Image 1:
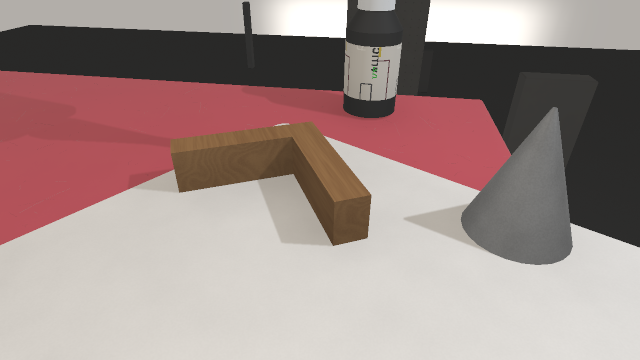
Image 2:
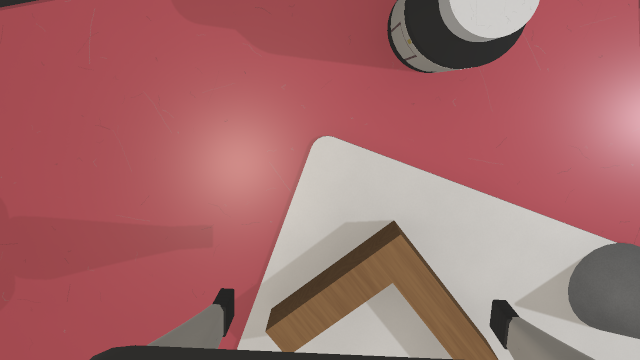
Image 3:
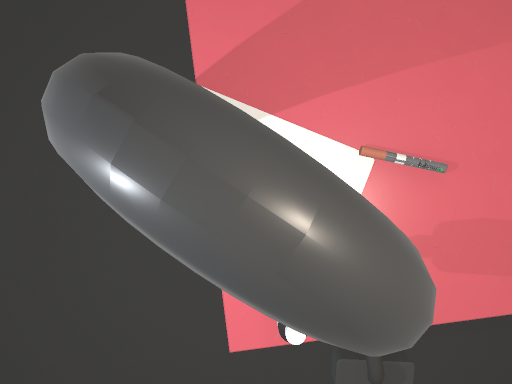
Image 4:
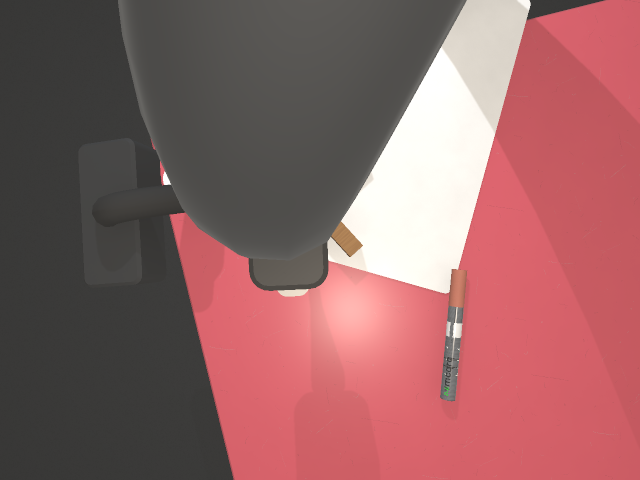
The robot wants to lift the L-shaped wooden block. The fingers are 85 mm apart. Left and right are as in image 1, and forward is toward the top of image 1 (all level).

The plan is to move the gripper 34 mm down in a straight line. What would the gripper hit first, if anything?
Nothing
